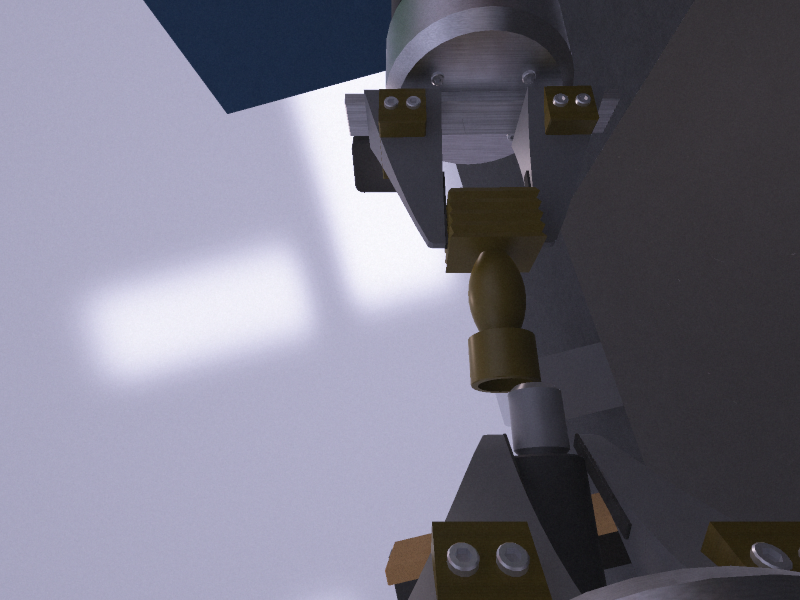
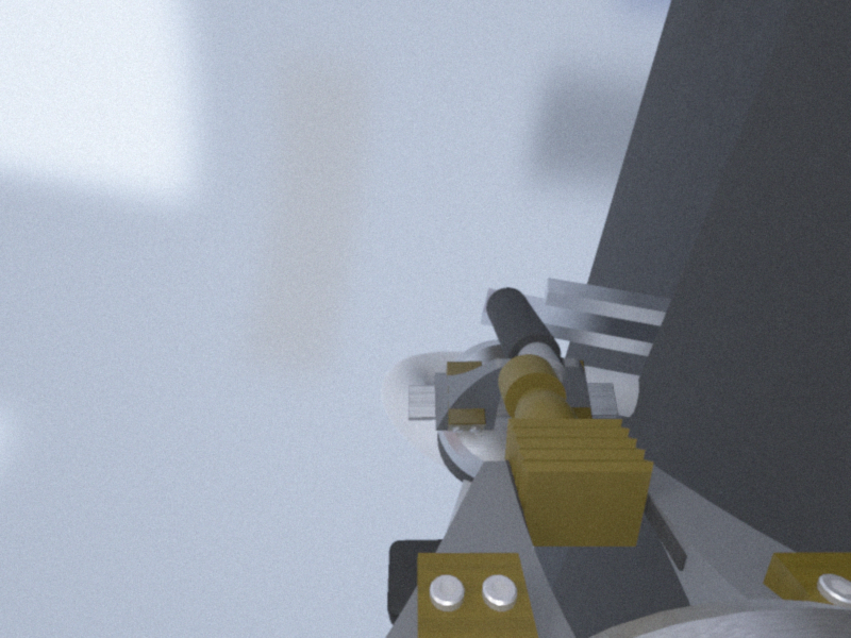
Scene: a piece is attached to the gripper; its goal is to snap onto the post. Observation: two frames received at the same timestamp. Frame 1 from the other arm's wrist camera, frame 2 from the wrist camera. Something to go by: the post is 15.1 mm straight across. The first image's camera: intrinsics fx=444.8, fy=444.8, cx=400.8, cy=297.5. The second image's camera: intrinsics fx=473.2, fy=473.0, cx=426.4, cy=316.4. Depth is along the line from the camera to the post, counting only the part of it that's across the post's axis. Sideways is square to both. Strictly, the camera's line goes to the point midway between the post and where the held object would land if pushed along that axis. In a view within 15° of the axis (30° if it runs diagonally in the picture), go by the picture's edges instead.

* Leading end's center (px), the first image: [505, 385]
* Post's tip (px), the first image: [533, 386]
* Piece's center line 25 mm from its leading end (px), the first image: [497, 308]
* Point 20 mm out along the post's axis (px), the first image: [524, 324]
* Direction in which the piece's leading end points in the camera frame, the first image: [0.00, 0.91, -0.42]
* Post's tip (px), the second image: [547, 380]
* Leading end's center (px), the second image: [526, 379]
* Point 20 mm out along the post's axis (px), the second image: [562, 409]
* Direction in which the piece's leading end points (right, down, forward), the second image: [-0.01, -0.35, 0.94]
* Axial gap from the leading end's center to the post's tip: 1 mm
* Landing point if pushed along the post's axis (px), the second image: [525, 378]
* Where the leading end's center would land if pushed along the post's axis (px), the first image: [505, 387]

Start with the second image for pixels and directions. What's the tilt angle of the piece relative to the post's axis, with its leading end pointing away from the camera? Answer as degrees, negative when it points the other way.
-1

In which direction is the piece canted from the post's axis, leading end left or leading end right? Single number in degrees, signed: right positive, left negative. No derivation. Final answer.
0

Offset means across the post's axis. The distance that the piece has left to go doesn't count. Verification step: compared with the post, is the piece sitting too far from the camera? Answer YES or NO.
NO

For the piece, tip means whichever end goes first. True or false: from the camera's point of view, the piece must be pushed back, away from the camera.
True

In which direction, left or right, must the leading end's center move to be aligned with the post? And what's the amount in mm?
7 mm right
